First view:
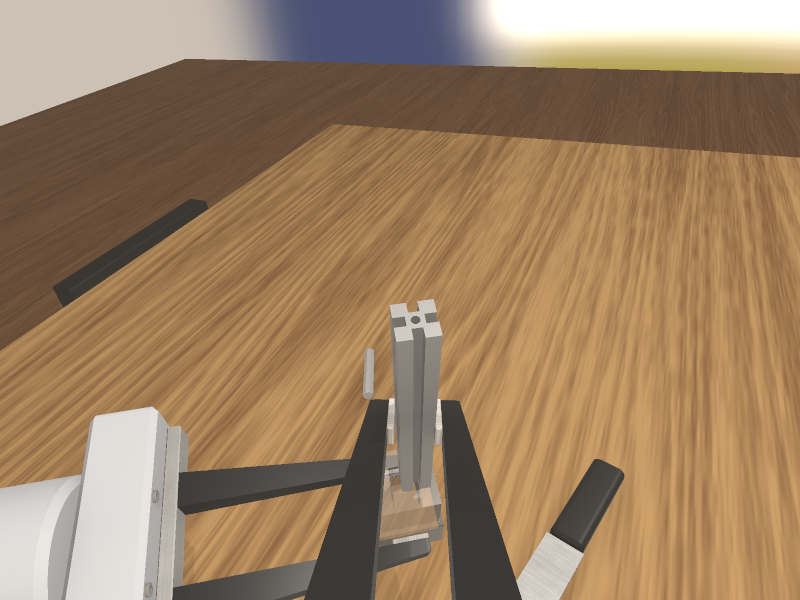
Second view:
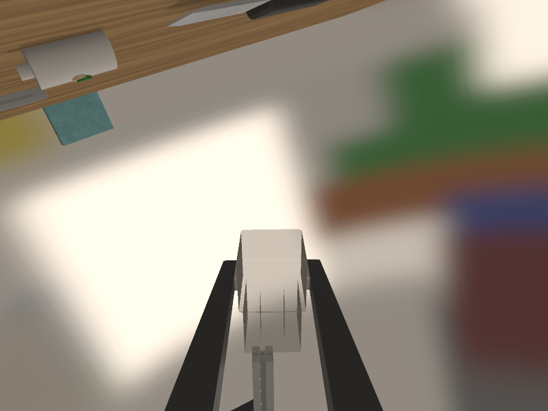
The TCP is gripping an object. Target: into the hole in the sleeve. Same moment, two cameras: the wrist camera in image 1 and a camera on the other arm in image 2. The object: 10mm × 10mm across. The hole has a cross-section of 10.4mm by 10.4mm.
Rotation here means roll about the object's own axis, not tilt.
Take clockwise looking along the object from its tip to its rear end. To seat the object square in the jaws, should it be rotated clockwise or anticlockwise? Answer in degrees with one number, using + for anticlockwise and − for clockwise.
+10
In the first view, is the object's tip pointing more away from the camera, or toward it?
away
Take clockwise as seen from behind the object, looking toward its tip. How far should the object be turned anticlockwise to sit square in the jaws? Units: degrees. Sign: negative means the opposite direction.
-10
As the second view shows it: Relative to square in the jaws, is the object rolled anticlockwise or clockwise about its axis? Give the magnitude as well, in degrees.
10° clockwise
